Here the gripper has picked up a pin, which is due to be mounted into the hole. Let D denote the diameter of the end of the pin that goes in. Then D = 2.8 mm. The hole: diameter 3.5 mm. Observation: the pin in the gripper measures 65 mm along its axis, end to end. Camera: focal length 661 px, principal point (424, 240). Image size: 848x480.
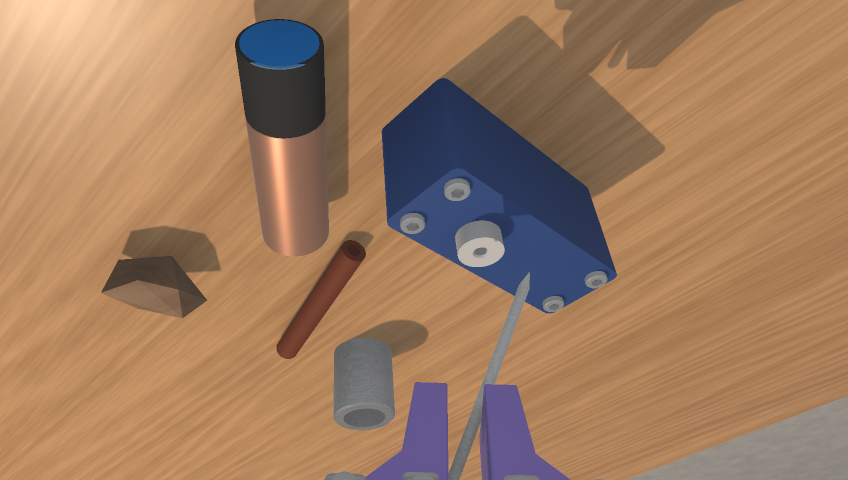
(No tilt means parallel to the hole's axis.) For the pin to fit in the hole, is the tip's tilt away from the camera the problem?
No

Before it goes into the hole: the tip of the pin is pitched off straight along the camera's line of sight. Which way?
Toward the lens

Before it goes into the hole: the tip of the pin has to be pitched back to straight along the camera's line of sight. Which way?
Away from the lens

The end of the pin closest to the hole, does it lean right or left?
It leans right.

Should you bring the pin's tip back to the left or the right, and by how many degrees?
The left, 30°

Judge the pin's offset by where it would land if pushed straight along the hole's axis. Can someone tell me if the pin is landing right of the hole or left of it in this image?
It's landing right of it.

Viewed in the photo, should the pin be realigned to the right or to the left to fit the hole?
Left
